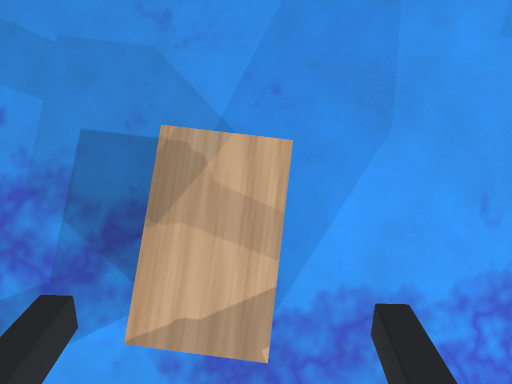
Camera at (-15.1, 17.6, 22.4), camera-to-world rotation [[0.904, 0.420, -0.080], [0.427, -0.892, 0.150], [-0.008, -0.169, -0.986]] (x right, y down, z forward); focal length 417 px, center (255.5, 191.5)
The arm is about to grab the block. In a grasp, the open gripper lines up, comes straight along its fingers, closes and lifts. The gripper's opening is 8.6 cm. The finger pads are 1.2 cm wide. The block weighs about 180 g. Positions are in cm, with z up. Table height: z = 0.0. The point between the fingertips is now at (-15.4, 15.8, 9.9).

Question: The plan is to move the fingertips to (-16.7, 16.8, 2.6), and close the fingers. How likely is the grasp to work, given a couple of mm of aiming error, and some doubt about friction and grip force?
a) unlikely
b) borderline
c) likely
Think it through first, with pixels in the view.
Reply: Open fingertips: (129, 262) and (312, 266)
Their height above the table: 2.6 cm
Way in: clear.
The fingers overlap it by 5.9 cm from their tips.
Width at the pads: 5.1 cm
Once gripped, the pads press on it head-on.
Weight: about 180 g
Center of mass: (221, 243)
The pads can hold that.
Answer: c

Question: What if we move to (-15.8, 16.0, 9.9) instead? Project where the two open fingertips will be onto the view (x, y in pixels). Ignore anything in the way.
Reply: (65, 300) and (360, 308)

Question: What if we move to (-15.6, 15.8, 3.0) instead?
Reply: (137, 292) and (326, 297)

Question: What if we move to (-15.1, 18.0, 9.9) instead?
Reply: (120, 247) and (410, 254)

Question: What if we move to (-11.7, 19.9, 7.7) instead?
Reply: (252, 242) and (499, 248)
